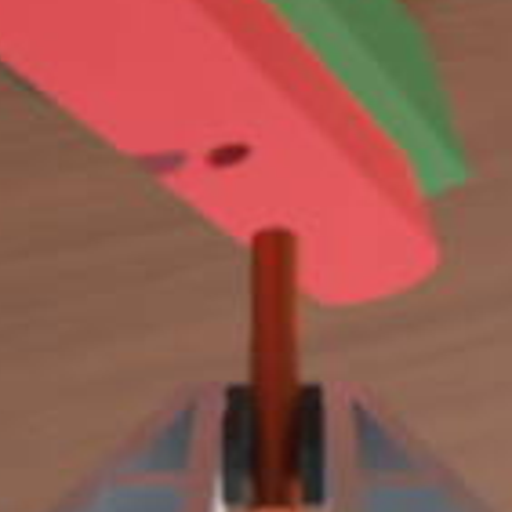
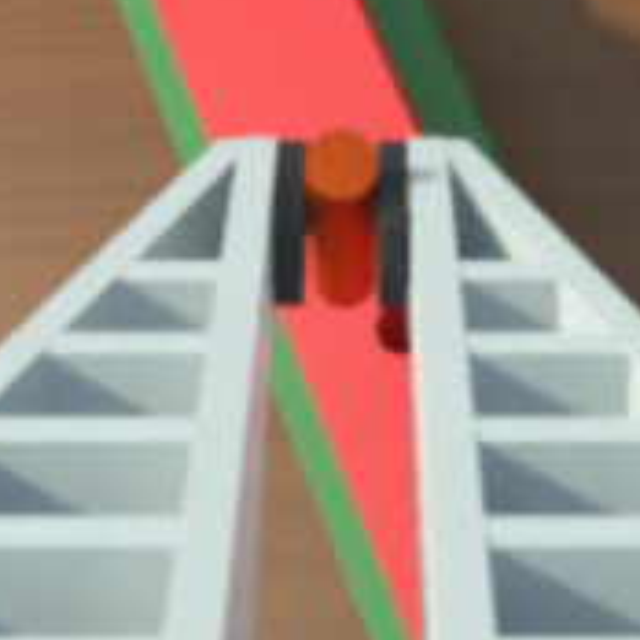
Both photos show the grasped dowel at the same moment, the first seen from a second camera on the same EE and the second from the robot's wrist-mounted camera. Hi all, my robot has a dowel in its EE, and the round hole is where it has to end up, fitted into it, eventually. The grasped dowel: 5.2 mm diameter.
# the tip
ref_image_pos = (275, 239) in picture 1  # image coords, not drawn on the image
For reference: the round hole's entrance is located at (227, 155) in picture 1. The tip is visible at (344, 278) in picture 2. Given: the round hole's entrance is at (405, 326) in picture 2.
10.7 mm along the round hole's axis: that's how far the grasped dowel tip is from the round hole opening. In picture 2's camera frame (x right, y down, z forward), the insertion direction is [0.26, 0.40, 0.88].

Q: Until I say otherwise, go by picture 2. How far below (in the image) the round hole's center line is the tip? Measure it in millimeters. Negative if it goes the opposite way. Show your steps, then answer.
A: Tip at (344, 278), round hole at (405, 326)
Gap along the axis ≈ 10.7 mm
Pushed straight in, it lands at (377, 322)
Its miss has a component of 5.7 px up in the image
Scale that way ≈ 10.7 px/mm
Offset = 5.7 / 10.7 = 0.5 mm
Answer: -0.5
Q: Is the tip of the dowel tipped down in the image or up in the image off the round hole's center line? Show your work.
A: Tip at (344, 278)
30 mm back along its center line: (341, 172)
If it were straight, that would be at (234, 128)
The difference has a component of 48.7 px down in the image
At about 12.48 px/mm, that's 48.7 / 12.48 = 3.9 mm
Its tail end leans asin(3.9 / 30) = 7° that way, so its tip points up in the image
Answer: up
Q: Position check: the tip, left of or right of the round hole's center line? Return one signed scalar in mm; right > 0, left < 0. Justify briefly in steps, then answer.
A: Tip at (344, 278), round hole at (405, 326)
Gap along the axis ≈ 10.7 mm
Pushed straight in, it lands at (377, 322)
Its miss has a component of 27.8 px left
Scale that way ≈ 11.13 px/mm
Offset = 27.8 / 11.13 = 2.5 mm
Answer: -2.5
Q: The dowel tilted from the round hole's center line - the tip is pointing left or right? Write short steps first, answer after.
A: Tip at (344, 278)
30 mm back along its center line: (341, 172)
If it were straight, that would be at (234, 128)
The difference has a component of 103.6 px right
At about 13.28 px/mm, that's 103.6 / 13.28 = 7.8 mm
Its tail end leans asin(7.8 / 30) = 15° that way, so its tip points left
Answer: left
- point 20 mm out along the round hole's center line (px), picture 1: (275, 321)
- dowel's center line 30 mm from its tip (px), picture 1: (274, 497)
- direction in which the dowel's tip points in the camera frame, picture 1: [0.00, -0.90, 0.44]
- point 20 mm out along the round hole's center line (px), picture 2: (343, 239)
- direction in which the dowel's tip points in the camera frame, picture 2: [0.00, 0.29, 0.96]
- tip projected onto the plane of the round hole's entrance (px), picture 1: (249, 152)
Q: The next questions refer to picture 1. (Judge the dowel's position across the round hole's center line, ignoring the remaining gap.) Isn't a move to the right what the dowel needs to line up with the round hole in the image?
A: No
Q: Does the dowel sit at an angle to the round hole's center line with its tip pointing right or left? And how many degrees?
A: right, 14 deg
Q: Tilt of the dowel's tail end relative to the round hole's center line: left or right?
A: left
